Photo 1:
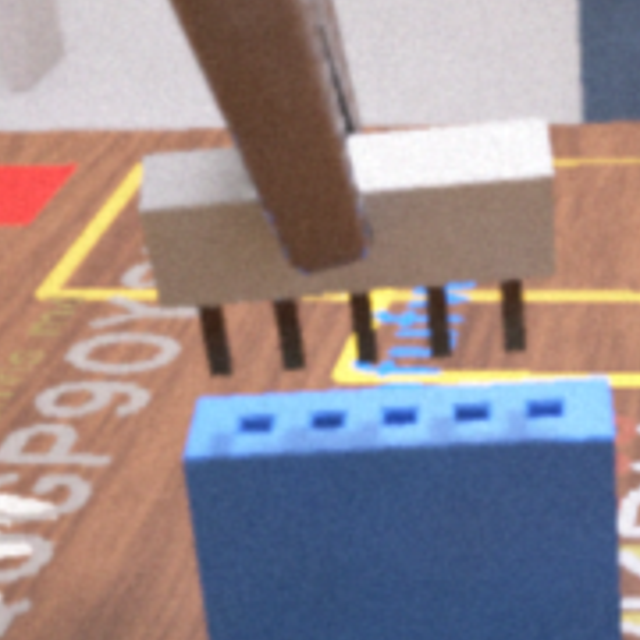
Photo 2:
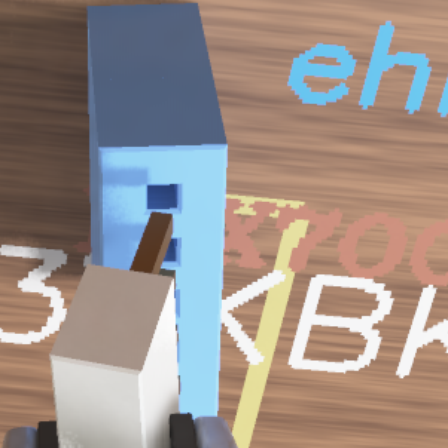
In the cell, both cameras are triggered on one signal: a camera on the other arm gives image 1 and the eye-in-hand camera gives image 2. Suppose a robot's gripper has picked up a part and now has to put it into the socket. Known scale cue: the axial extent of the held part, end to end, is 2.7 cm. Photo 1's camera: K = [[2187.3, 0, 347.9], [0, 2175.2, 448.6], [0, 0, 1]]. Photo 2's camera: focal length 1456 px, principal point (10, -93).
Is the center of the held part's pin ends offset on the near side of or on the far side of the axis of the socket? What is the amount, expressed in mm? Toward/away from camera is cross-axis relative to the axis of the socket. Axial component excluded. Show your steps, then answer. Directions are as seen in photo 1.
Photo 1: leading end at (367, 356), socket at (399, 415)
Photo 2: leading end at (168, 330), socket at (161, 304)
Let g be the gap along the axis, d the offset away from photo 1's camera, and s the offset to the right in photo 1
s ≈ -2.8 mm
In photo 1 it looks 6.8 mm out along the axis: 0.89 g + 0.46 d = 6.8
In photo 2 it looks 0.4 mm across the axis (right is positive): 1.0 d - 0.02 s = 0.4
Solving: g = 7.5 mm, d = 0.3 mm
So: 0.3 mm to the far side
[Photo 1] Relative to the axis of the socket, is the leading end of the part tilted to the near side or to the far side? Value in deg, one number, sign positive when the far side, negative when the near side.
18
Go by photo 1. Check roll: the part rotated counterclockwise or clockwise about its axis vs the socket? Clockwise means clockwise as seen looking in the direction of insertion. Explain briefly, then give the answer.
Across its leading end, its midline runs from (210, 369) to (525, 343)
Matched to the socket, that would run from (211, 364) to (526, 348)
So it's rolled about 3° counterclockwise
So: counterclockwise
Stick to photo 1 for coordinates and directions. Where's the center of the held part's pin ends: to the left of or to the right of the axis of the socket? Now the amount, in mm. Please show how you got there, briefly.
Leading end at (367, 356), socket at (399, 415)
Gap along the axis ≈ 7.4 mm
Pushed straight in, it lands at (373, 416)
Its miss has a component of 25.7 px left
Scale that way ≈ 9.07 px/mm
Offset = 25.7 / 9.07 = 2.8 mm
So: 2.8 mm left
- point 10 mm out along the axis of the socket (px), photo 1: (391, 334)
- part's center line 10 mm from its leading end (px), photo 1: (359, 289)
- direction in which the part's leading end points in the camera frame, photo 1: [0.09, 0.69, 0.72]
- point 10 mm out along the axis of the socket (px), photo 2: (168, 364)
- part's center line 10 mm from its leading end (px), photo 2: (147, 393)
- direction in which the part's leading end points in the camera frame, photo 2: [0.32, -0.45, 0.83]
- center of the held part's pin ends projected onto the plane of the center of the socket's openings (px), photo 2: (162, 286)
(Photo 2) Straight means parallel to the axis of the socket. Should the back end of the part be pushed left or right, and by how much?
Right, 18°
